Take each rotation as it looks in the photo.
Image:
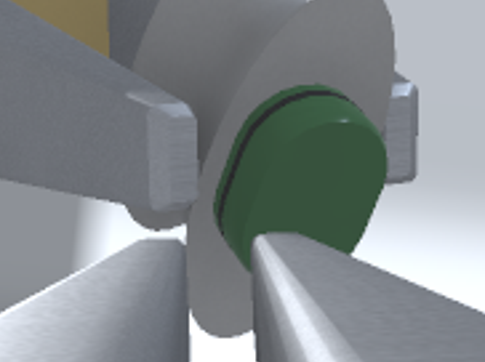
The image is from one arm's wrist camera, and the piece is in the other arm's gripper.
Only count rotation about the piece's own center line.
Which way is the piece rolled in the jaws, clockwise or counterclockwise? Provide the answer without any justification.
clockwise
